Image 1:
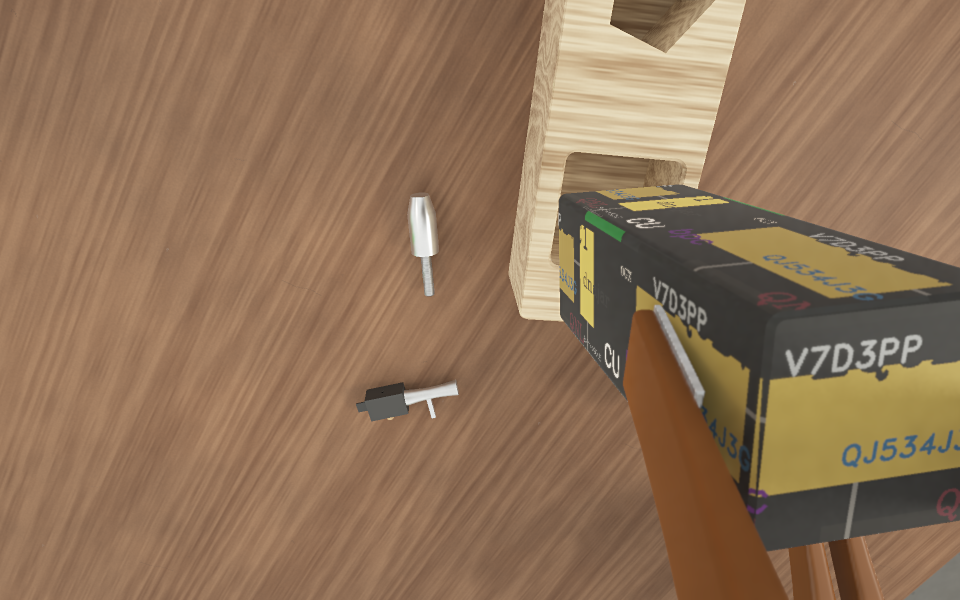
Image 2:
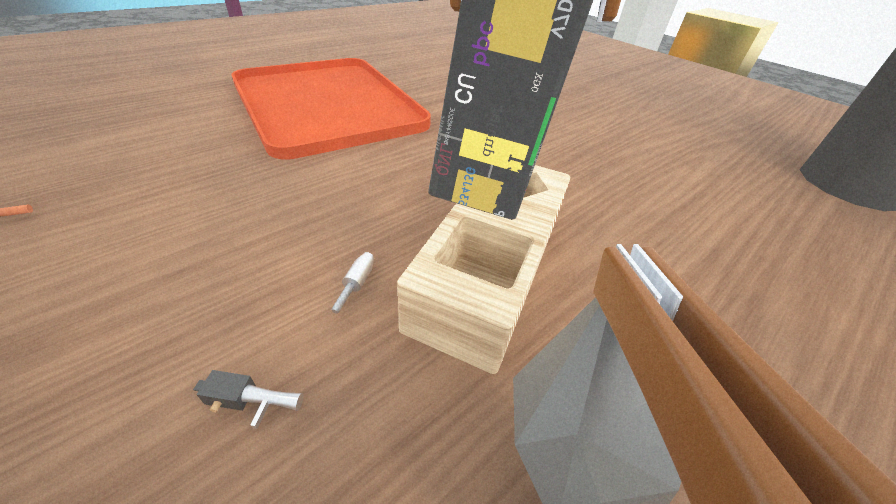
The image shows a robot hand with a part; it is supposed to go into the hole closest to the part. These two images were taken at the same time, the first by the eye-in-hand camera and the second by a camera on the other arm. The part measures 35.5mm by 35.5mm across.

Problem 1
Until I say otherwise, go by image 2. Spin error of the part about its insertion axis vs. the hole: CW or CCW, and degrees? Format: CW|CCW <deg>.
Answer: CCW 9
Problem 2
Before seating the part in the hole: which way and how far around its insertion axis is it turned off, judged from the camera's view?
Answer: counterclockwise 9°
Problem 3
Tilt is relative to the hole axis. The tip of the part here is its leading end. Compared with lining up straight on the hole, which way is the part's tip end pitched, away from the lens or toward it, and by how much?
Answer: Toward the lens, 6°
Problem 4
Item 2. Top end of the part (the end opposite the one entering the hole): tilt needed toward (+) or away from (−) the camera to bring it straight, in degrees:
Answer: 6°
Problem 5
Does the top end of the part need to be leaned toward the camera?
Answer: Yes
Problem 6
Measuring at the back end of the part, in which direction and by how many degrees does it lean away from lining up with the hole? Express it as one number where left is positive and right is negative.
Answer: -5°
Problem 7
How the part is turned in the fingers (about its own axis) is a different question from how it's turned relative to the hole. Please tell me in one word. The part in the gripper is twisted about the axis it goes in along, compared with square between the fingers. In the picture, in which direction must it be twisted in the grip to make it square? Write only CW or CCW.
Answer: CW
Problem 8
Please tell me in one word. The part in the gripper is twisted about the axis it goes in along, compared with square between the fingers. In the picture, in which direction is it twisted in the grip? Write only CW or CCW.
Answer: CCW
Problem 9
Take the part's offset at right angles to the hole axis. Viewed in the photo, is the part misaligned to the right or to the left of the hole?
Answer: Left
